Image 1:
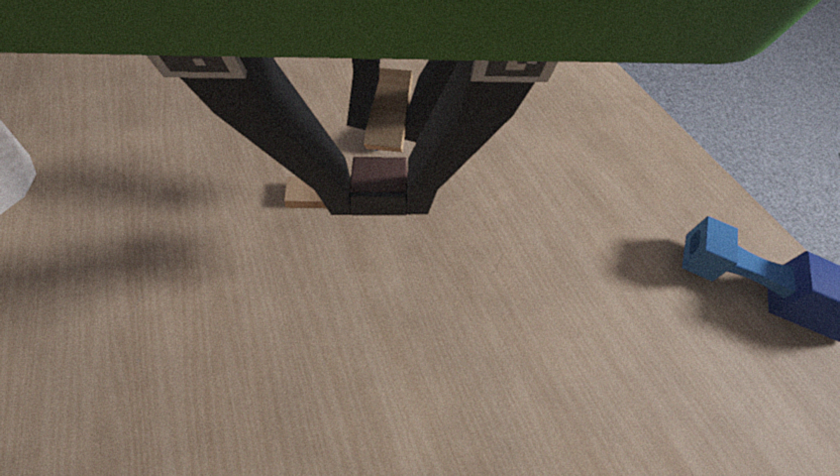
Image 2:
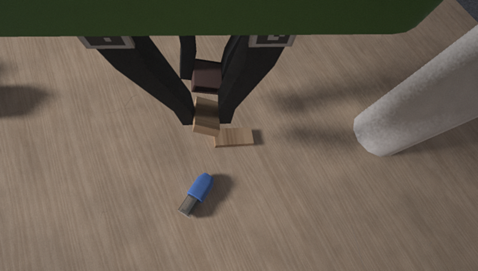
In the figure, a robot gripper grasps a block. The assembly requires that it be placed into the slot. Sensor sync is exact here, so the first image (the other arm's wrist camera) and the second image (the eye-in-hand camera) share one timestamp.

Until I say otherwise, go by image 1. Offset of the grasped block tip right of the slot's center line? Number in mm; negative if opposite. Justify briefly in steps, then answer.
Tip at (383, 148), slot at (380, 167)
Gap along the axis ≈ 11.4 mm
Pushed straight in, it lands at (382, 164)
Its miss has a component of 2.4 px right
Scale that way ≈ 2.25 px/mm
Offset = 2.4 / 2.25 = 1.1 mm
=> 1.1

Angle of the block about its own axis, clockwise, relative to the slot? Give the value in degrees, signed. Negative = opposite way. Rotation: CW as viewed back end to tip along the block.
4

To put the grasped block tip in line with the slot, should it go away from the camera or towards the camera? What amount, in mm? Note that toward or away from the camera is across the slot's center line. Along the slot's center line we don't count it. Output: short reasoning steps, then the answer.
Image 1: tip at (383, 148), slot at (380, 167)
Image 2: tip at (206, 102), slot at (206, 90)
Let g be the gap along the axis, d the offset away from image 1's camera, and s the offset to the right in image 1
s ≈ 1.1 mm
In image 1 it looks 8.8 mm out along the axis: 0.63 g - 0.77 d = 8.8
In image 2 it looks 9.1 mm out along the axis: 0.88 g + 0.46 d - 0.08 s = 9.1
Solving: g = 11.5 mm, d = -2.0 mm
=> away, 2.0 mm

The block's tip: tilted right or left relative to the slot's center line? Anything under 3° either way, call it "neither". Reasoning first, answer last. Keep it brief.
Tip at (383, 148)
30 mm back along its center line: (392, 87)
If it were straight, that would be at (384, 112)
The difference has a component of 6.5 px right
At about 2.05 px/mm, that's 6.5 / 2.05 = 3.2 mm
Its back end leans asin(3.2 / 30) = 6° that way, so its tip points left
=> left

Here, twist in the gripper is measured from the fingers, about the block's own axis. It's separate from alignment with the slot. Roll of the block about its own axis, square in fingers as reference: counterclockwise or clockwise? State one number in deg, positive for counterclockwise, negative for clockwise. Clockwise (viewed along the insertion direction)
-19

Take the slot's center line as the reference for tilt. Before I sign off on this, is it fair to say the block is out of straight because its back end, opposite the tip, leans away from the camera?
No

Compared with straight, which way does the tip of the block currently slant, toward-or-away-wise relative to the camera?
Away from the camera
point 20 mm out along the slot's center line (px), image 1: (381, 140)
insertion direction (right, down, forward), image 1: [0.04, 0.75, -0.66]
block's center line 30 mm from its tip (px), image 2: (206, 124)
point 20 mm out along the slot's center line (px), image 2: (207, 113)
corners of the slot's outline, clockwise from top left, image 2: (195, 86), (219, 89), (217, 93), (194, 91)
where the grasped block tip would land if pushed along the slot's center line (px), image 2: (205, 89)
